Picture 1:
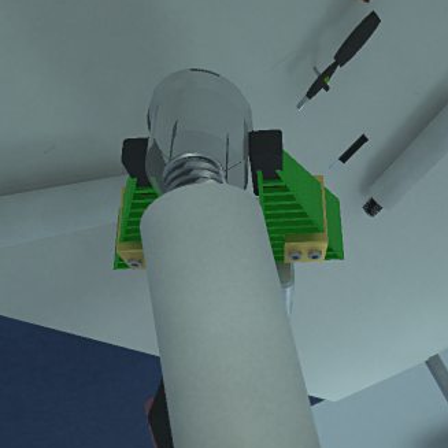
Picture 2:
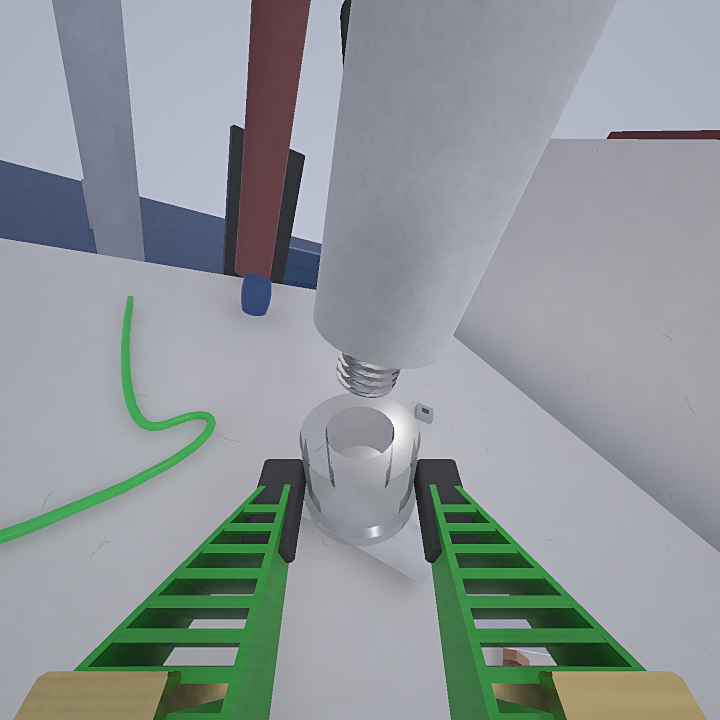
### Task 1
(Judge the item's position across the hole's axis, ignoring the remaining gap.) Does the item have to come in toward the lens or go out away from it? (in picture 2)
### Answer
in
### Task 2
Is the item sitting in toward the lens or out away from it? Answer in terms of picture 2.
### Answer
out
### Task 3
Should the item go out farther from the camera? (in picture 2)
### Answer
No
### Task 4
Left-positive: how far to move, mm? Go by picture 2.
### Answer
1.3 mm
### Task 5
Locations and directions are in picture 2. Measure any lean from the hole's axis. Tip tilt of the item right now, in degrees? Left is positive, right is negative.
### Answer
+12°
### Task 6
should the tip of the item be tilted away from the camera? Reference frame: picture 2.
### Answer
no
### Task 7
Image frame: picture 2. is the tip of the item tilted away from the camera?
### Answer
yes
